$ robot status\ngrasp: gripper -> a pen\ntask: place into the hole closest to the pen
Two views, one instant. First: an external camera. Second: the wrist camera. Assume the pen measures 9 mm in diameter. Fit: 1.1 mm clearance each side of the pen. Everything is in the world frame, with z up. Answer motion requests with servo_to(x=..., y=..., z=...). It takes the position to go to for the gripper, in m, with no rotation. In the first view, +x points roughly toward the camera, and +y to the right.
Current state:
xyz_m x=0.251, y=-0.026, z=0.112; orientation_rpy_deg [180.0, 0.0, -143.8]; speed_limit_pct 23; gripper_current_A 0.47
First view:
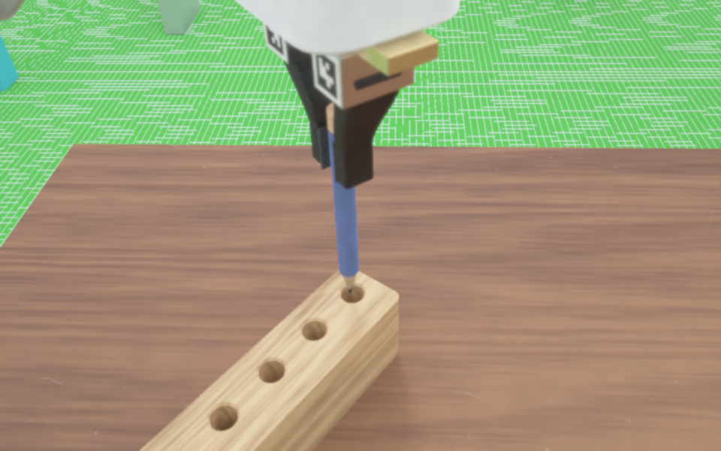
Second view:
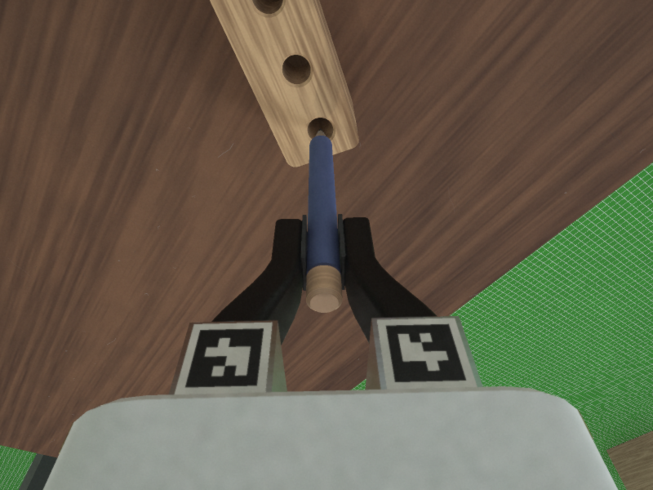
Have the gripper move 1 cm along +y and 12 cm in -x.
servo_to(x=0.131, y=-0.016, z=0.112)
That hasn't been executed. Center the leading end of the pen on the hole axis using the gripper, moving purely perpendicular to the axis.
servo_to(x=0.250, y=-0.025, z=0.112)
